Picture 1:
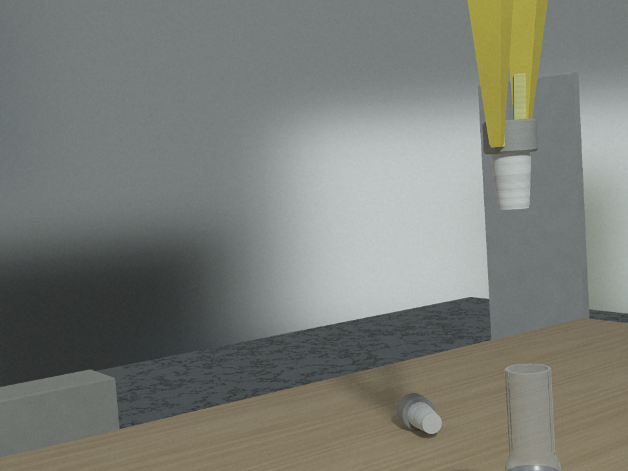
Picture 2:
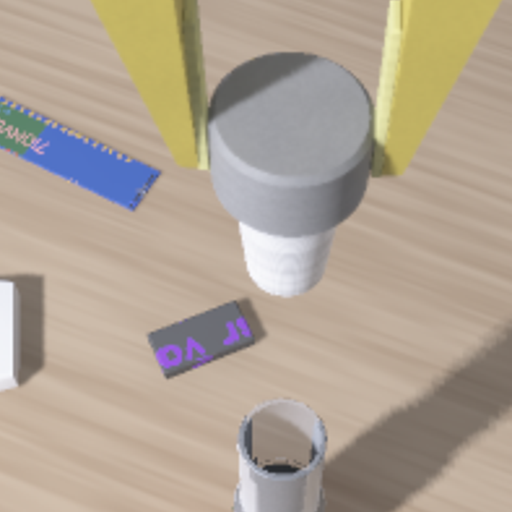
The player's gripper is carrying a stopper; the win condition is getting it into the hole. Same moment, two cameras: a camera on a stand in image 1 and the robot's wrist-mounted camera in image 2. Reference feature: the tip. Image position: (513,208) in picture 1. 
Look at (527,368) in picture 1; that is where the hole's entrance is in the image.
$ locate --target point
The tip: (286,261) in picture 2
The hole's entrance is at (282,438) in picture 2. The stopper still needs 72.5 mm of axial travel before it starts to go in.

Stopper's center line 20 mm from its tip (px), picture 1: (511,163)
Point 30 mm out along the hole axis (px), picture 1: (524,302)
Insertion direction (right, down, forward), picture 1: [0.07, 0.99, 0.08]
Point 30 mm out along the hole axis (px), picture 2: (285,381)
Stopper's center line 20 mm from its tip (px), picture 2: (289,192)
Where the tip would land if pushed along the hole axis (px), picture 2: (279,427)
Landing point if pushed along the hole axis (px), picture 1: (521,368)
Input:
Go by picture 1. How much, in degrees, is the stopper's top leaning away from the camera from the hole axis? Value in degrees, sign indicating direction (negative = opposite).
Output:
0
